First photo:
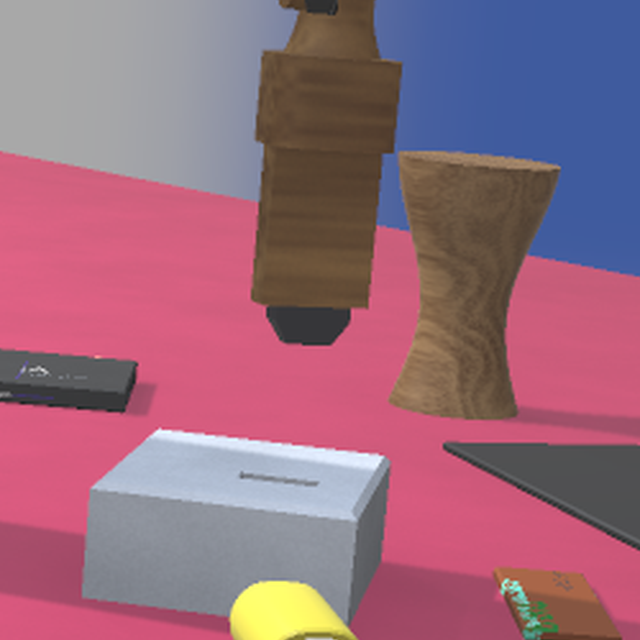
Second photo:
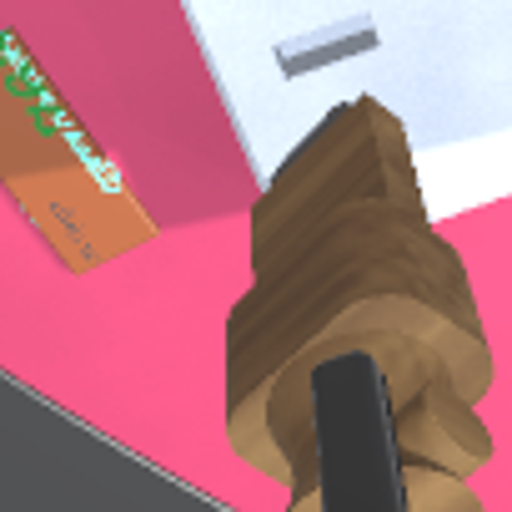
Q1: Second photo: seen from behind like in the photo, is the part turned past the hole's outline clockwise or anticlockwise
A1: anticlockwise
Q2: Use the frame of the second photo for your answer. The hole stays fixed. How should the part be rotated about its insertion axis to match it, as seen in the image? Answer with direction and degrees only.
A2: clockwise 29 degrees
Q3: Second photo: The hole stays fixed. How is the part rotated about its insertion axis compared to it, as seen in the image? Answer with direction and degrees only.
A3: counterclockwise 29 degrees
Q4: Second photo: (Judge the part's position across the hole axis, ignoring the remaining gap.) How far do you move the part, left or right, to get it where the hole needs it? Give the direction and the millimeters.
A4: 2.7 mm right
